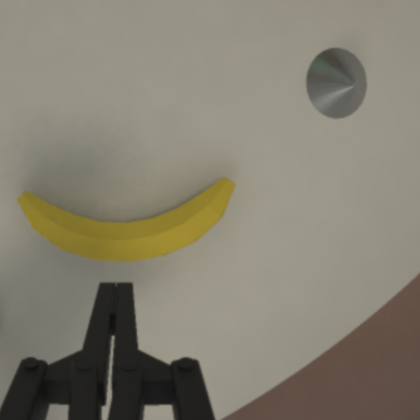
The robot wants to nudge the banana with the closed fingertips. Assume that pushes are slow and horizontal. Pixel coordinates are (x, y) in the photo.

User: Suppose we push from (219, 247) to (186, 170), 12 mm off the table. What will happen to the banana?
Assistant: It slides, and turns counterclockwise by about 35° (seen from above).
